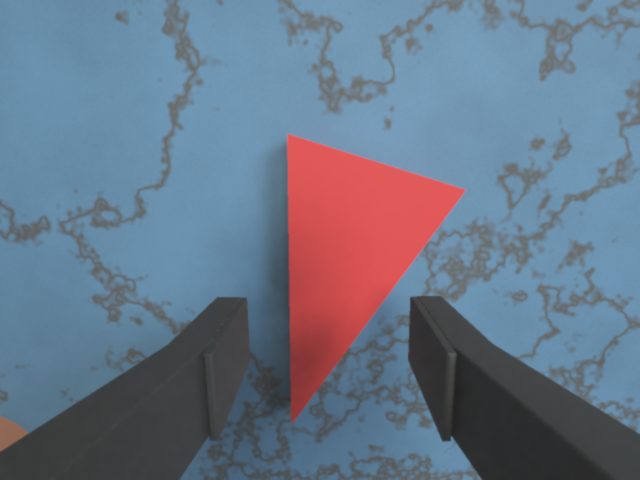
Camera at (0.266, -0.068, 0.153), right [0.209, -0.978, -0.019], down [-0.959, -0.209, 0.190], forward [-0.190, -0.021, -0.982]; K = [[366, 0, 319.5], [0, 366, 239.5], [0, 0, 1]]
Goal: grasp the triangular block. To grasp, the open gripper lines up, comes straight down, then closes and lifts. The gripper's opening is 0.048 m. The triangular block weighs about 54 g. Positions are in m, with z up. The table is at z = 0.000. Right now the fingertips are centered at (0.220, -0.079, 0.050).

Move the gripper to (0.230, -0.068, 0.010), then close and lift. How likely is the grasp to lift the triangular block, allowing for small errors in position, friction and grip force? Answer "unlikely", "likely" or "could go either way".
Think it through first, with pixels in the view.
Open fingertips: (247, 257) and (365, 256)
Their height above the table: 0.010 m
Way in: a finger hits the triangular block at (368, 234).
Answer: unlikely
